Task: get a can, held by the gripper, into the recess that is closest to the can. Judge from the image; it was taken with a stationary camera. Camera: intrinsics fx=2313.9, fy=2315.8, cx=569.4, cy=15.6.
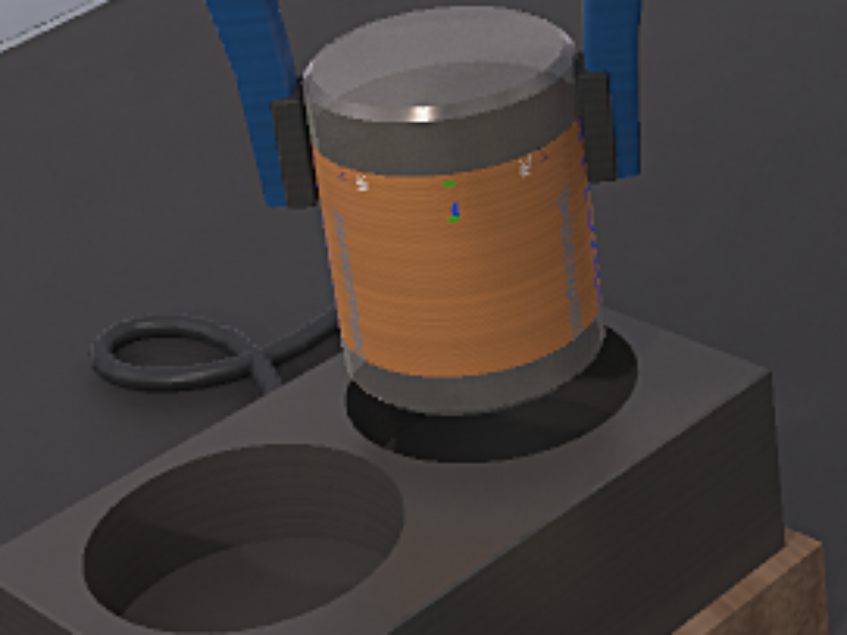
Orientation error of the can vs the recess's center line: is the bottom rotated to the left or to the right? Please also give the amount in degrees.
Left, 0.2°
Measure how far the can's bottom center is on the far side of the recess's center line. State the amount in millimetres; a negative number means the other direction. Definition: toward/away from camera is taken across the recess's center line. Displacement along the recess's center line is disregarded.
-1.3
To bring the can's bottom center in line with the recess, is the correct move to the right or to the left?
Right
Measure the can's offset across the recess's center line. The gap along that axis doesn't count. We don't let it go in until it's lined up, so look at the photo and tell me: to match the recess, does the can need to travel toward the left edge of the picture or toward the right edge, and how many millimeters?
Toward the right edge, 2.4 mm
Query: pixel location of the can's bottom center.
[475, 350]
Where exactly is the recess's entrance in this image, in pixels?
[491, 381]
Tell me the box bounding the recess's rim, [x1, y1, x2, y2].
[345, 307, 637, 463]
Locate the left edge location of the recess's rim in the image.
[345, 402]
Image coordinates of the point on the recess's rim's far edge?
[481, 310]
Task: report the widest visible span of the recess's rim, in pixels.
295 px
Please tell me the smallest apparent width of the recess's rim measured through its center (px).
151 px
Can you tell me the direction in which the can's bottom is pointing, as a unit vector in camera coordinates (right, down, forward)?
[0.10, 0.92, 0.37]
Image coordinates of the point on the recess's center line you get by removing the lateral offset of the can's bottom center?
[487, 345]
